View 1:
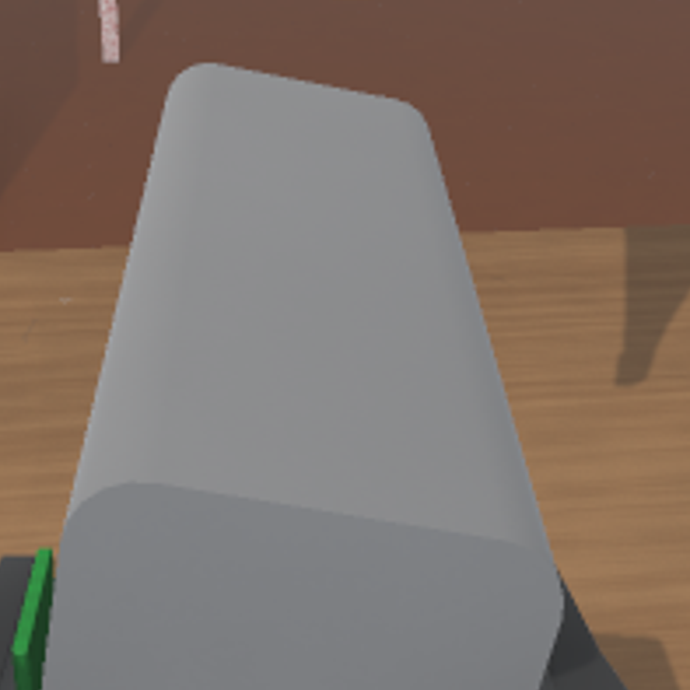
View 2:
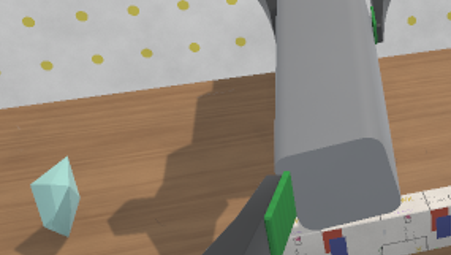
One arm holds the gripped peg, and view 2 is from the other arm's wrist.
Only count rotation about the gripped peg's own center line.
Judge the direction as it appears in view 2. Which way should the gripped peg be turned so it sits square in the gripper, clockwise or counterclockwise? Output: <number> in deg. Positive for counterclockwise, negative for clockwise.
-10

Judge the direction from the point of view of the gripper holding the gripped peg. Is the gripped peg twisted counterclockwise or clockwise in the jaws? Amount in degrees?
Clockwise, 10 degrees

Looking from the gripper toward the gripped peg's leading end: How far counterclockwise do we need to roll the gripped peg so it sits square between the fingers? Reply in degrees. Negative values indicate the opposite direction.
10

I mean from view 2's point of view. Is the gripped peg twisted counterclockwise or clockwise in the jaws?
Counterclockwise

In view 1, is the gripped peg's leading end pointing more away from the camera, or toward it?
Away
